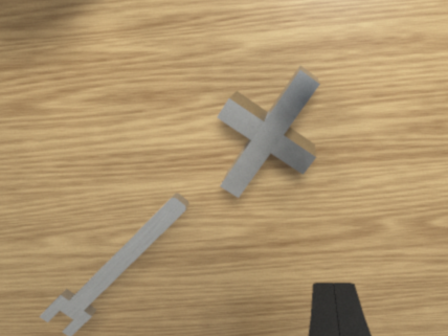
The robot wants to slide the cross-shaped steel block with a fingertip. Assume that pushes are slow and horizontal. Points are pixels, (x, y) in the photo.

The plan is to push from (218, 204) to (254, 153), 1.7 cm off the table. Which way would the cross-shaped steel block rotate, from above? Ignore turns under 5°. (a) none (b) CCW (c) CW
a
